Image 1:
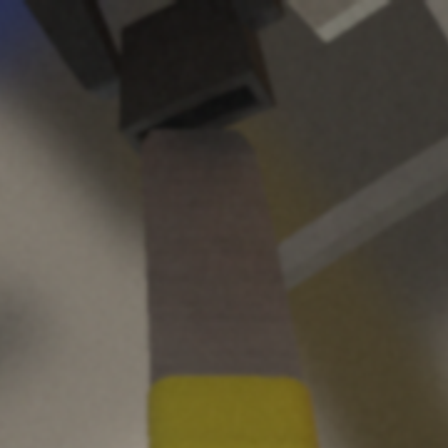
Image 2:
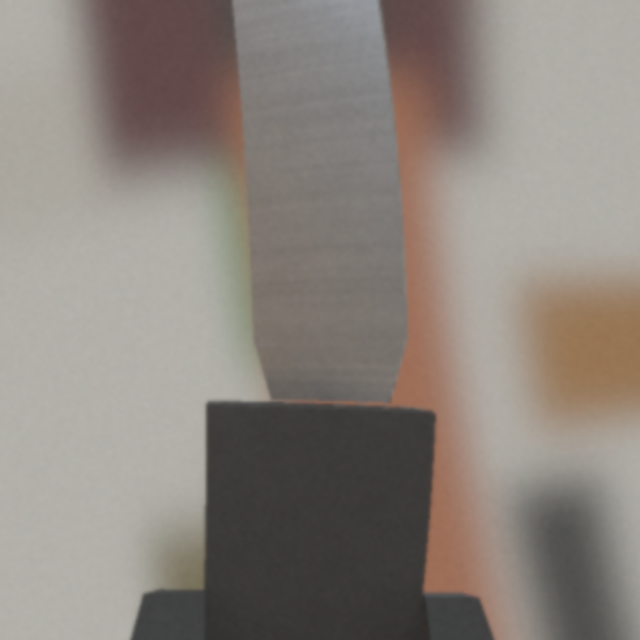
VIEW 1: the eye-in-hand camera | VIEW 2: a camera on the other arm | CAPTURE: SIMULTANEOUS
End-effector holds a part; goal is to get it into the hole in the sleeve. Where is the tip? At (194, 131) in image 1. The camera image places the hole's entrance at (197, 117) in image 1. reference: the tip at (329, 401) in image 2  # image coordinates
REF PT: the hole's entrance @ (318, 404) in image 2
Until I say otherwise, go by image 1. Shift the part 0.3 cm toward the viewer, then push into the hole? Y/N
No. Twist the part 29° anticlockwise, as seen from its tail end. Then make that move, and slide it straight in.
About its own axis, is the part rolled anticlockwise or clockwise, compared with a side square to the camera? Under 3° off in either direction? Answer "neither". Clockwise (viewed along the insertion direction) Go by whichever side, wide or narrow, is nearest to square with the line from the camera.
clockwise
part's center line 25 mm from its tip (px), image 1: (205, 202)
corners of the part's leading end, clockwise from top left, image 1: (150, 129), (238, 129), (237, 133), (151, 133)
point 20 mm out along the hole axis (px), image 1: (202, 173)
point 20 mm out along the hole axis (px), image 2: (318, 243)
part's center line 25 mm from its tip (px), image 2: (322, 206)
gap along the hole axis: 0.0 cm
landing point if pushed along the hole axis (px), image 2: (329, 403)
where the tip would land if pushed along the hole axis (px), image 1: (194, 130)
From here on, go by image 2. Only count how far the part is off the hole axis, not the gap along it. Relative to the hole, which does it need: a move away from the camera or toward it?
toward
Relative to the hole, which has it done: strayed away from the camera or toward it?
away
